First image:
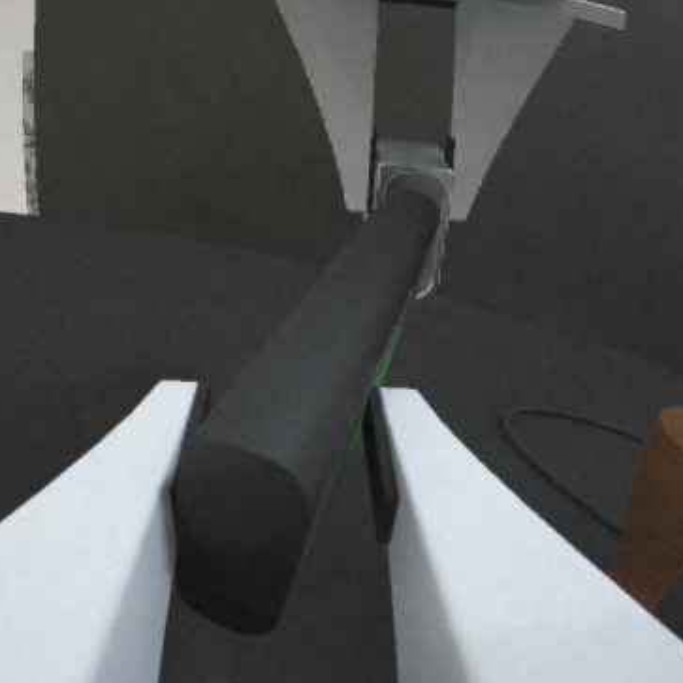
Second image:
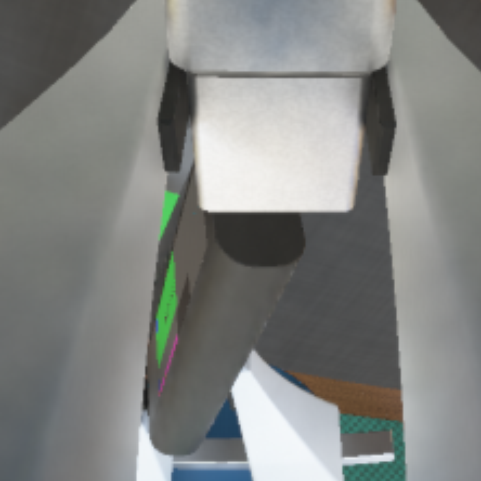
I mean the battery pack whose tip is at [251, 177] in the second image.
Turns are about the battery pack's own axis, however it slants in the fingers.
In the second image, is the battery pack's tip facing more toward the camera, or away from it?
Toward

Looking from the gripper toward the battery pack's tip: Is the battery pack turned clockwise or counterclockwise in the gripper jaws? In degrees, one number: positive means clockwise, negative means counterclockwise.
8
